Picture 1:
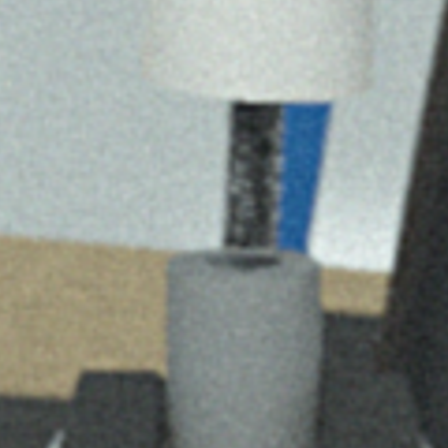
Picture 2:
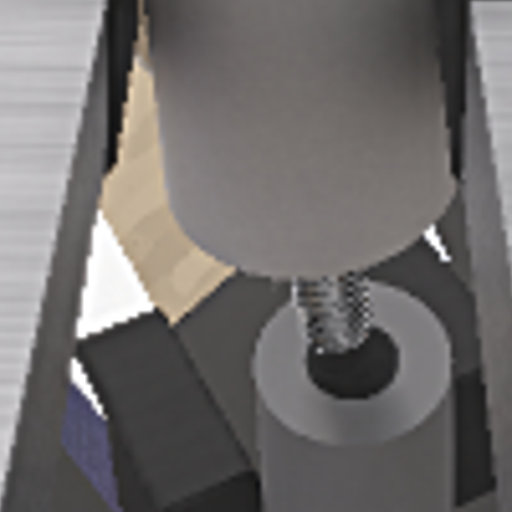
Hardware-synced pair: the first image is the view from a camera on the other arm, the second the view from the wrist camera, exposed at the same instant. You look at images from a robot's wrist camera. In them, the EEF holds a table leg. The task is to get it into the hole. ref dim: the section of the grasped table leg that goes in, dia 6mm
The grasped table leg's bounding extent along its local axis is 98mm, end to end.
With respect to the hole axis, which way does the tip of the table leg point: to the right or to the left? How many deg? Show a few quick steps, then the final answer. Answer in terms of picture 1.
Tip at (248, 247)
20 mm back along its center line: (259, 49)
If it were straight, that would be at (251, 47)
The difference has a component of 8.1 px to the right
At about 10.19 px/mm, that's 8.1 / 10.19 = 0.8 mm
Its back end leans asin(0.8 / 20) = 2° that way, so its tip points to the left
Final answer: 2° left
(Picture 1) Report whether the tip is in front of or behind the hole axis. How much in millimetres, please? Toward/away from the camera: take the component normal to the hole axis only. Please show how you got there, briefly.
Picture 1: tip at (248, 247), hole at (244, 262)
Picture 2: tip at (335, 325), hole at (352, 360)
Let g be the gap along the axis, d the offset away from picture 1's camera, and s the offset to the right in picture 1
s ≈ 0.4 mm
In picture 1 it looks 1.4 mm out along the axis: 0.98 g + 0.2 d = 1.4
In picture 2 it looks 2.6 mm out along the axis: 0.63 g - 0.71 d - 0.32 s = 2.6
Solving: g = 1.9 mm, d = -2.2 mm
Final answer: 2.2 mm in front
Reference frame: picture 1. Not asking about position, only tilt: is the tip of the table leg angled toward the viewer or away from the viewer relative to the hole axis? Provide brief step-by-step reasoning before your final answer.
If it were straight, the table leg would be seen about 79° from end-on
It's seen about 74° from end-on
Its back end leans 79 - 74 = 5° toward the viewer, so its tip points away from the viewer
Final answer: Away
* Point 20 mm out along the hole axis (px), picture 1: (246, 64)
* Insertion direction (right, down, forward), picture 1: [-0.01, 1.00, 0.08]
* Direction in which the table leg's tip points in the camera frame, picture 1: [-0.05, 0.99, 0.16]
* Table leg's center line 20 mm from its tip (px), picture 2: (309, 135)
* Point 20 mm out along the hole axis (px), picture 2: (345, 180)
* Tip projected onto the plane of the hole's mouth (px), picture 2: (336, 341)
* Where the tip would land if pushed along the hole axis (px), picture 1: (247, 266)
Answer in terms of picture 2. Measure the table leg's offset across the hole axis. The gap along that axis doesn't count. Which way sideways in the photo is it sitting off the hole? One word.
left
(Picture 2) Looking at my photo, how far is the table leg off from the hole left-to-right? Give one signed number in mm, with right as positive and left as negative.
-1.3 mm
